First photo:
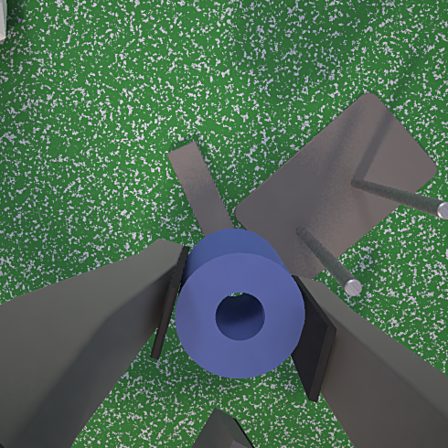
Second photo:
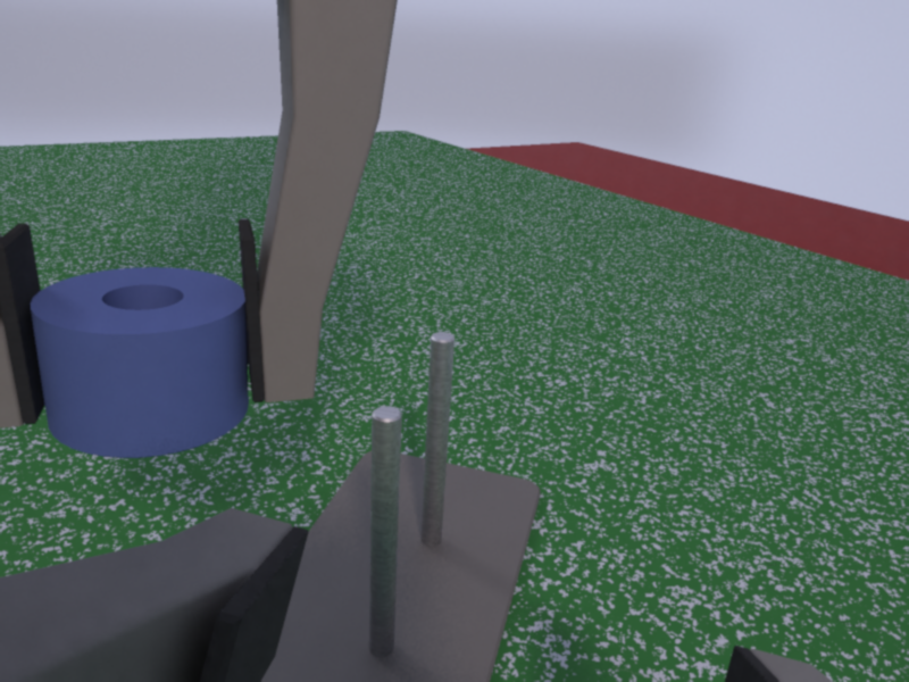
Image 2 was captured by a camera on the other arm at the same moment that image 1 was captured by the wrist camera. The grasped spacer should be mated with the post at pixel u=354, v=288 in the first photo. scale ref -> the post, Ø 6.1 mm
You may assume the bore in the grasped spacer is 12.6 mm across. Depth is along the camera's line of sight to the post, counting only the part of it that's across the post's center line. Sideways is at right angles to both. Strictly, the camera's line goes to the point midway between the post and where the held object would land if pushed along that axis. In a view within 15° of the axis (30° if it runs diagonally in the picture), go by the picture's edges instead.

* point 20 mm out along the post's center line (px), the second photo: (389, 322)
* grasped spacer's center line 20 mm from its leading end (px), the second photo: (144, 303)
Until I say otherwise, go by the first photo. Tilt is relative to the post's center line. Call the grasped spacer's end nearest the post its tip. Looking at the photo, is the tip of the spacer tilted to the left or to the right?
To the left.
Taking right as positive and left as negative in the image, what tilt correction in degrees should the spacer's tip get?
2°
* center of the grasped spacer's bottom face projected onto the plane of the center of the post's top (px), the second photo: (157, 447)
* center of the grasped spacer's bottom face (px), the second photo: (152, 409)
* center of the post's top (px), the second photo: (387, 412)
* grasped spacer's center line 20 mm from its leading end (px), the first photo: (239, 313)
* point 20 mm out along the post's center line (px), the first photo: (387, 324)
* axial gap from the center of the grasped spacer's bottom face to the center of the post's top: 8 mm
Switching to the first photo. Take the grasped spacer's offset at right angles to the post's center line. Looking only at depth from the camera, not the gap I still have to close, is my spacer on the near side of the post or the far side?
It's on the near side.
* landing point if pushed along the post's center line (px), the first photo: (231, 266)
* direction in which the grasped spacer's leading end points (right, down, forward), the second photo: [-0.09, 0.92, 0.38]
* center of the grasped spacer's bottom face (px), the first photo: (233, 277)
